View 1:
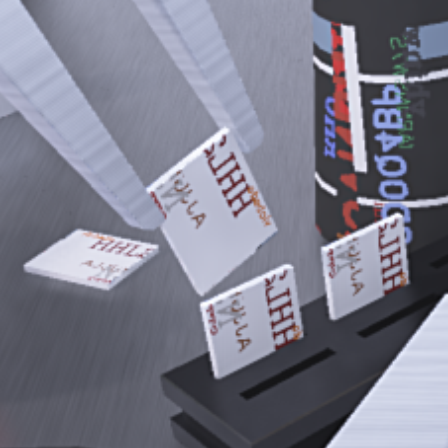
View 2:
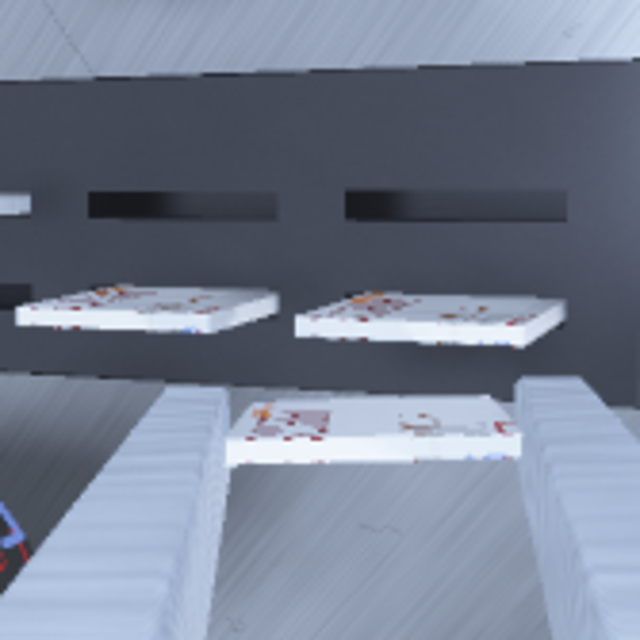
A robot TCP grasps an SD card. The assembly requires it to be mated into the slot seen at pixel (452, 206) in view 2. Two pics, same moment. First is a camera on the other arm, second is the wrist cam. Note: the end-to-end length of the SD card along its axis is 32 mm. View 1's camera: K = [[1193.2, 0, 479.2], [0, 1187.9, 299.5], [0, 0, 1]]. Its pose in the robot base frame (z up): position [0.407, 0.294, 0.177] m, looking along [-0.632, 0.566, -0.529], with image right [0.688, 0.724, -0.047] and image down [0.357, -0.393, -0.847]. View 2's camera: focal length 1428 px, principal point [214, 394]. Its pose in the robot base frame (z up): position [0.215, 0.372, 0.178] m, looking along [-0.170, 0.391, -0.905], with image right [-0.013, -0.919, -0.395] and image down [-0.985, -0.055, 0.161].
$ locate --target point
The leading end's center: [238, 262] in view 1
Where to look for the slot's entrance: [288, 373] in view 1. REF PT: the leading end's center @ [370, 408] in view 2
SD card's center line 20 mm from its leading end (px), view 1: [207, 200]
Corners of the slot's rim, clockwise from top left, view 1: [238, 394], [328, 347], [337, 353], [247, 400]
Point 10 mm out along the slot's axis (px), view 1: [283, 337]
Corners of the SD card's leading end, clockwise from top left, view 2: [253, 401], [489, 395], [489, 415], [254, 421]
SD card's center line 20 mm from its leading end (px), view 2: [371, 431]
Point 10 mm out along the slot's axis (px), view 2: [429, 210]
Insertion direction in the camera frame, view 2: [0.39, -0.16, 0.90]
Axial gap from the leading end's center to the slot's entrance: 21 mm
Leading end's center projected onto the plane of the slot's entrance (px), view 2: [423, 378]
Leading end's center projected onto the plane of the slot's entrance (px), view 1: [251, 335]
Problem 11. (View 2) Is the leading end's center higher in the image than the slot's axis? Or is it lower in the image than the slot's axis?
Lower
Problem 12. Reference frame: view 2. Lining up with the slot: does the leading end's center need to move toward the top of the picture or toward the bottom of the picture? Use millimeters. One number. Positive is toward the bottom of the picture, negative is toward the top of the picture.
-17
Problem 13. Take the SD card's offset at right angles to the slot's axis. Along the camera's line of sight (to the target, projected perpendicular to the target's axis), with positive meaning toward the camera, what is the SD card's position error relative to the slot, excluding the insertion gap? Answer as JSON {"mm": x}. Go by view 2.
{"mm": -10}
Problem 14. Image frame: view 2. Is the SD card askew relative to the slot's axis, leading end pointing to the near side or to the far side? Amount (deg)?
18° to the far side
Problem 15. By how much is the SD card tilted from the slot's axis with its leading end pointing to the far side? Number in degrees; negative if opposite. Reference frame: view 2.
18
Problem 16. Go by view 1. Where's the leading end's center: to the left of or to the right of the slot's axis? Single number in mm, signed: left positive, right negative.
7
